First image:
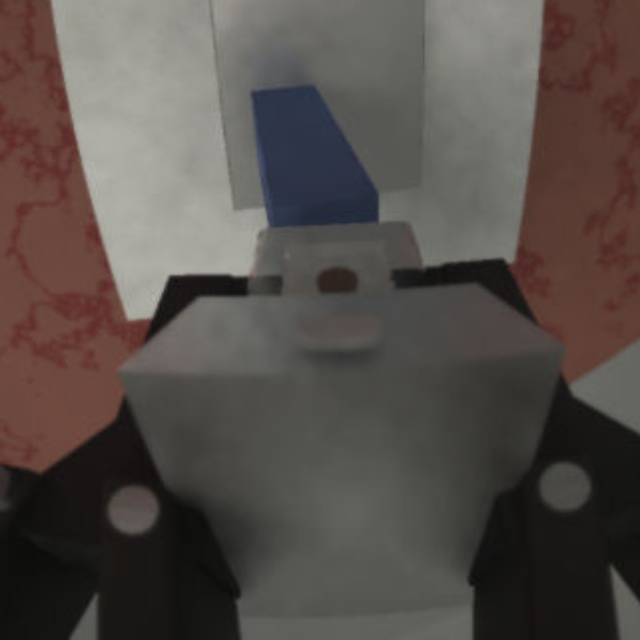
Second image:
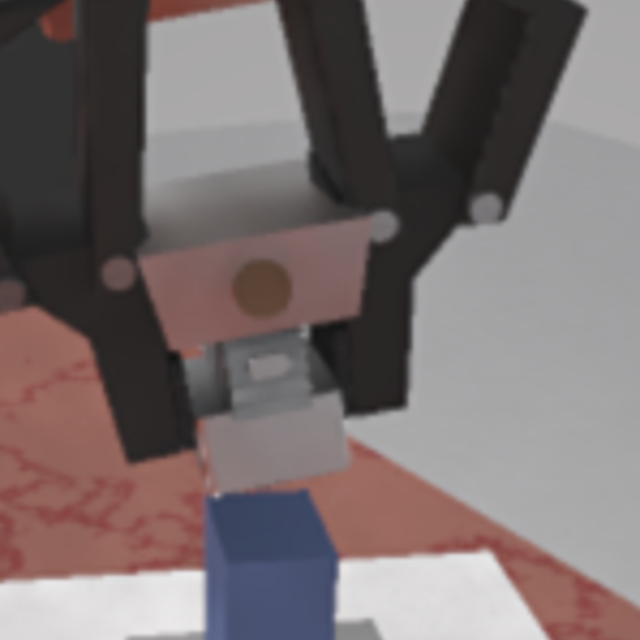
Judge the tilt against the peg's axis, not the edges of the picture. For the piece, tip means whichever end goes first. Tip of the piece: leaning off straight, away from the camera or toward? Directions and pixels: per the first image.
Away
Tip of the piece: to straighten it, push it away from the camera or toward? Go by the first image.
Toward
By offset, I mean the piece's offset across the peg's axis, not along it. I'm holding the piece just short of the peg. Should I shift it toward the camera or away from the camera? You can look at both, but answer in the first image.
I should shift it away from the camera.
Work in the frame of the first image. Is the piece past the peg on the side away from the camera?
No
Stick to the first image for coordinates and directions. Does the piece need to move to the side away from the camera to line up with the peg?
Yes
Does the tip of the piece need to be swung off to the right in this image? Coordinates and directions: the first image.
No.
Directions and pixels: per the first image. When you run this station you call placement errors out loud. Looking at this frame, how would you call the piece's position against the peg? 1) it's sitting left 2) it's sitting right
1
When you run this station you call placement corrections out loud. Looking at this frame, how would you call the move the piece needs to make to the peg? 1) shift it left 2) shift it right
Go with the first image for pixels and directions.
2
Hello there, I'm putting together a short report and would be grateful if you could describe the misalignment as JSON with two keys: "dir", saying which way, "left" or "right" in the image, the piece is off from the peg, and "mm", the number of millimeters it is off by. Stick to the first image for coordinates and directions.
{"dir": "left", "mm": 0.8}
